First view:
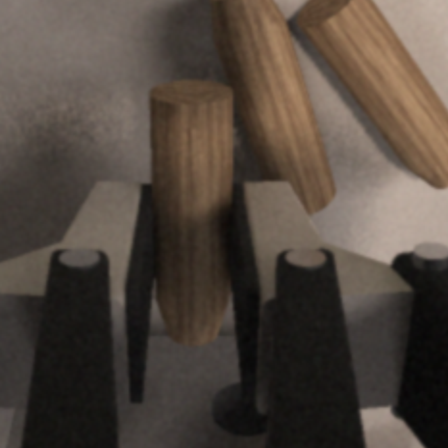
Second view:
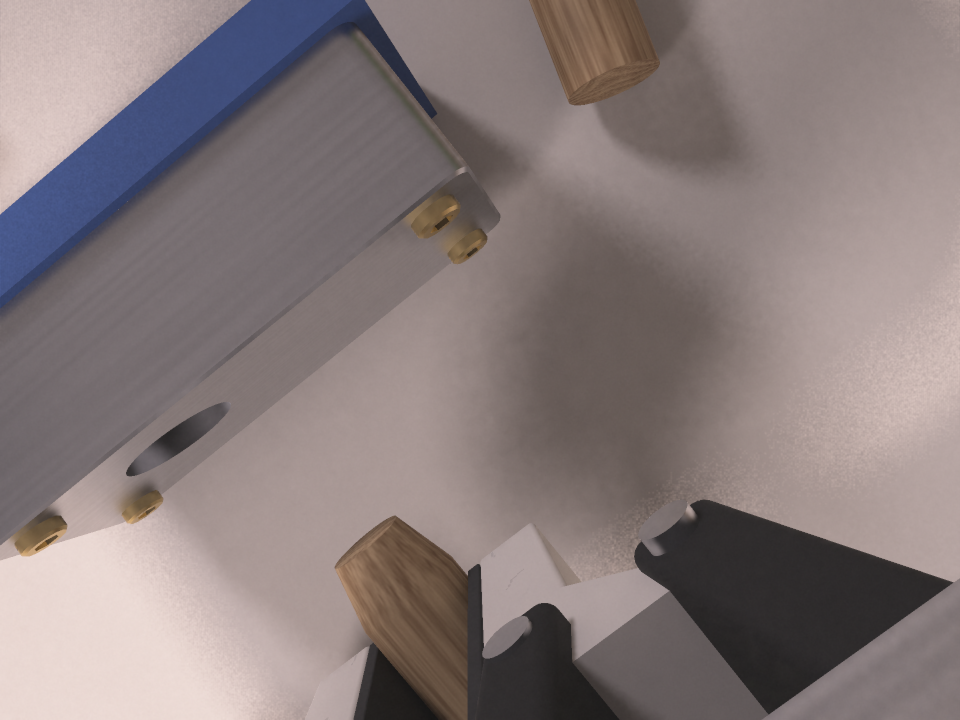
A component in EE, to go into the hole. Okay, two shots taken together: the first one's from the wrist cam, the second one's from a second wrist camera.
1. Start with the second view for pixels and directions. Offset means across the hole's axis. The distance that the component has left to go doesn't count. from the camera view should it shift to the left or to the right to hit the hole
to the left

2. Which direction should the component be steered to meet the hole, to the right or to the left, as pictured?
It should be steered to the left.

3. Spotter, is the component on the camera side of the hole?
Yes

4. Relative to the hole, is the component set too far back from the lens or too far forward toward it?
Too far forward toward the lens, 3 mm.

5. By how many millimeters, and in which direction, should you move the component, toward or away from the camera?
3 mm away from the camera

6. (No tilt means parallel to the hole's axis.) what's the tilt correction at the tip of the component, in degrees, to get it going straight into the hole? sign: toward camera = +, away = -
-9°

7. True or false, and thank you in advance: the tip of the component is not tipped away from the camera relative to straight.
True

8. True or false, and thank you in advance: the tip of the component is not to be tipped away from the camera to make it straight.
False

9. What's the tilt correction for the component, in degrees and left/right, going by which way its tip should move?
3° right

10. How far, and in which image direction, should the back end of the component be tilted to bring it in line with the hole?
3° to the left
